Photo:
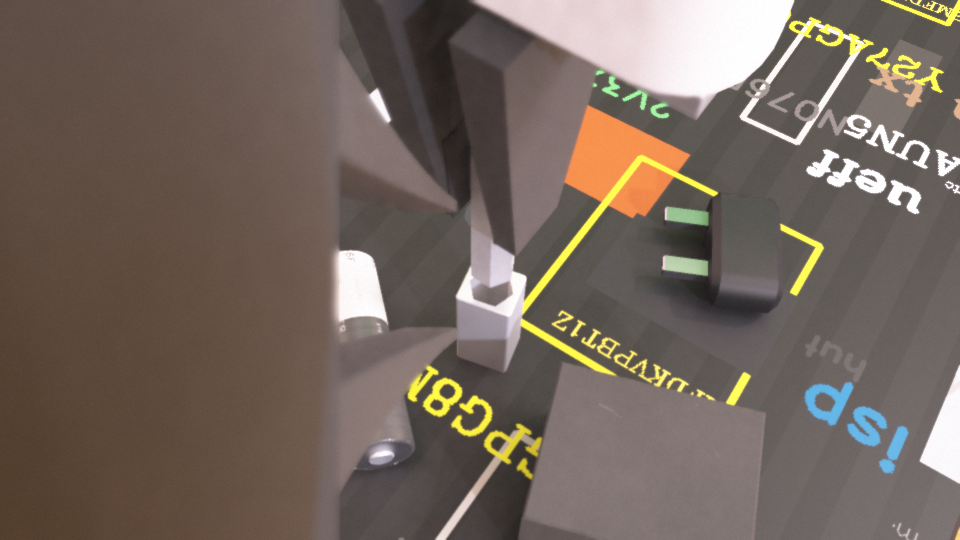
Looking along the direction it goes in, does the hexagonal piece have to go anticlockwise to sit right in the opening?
Yes

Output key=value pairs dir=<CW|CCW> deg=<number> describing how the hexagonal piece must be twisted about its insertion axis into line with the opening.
dir=CCW deg=15.7

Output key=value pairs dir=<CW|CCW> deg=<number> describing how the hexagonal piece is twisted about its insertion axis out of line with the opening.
dir=CW deg=15.7
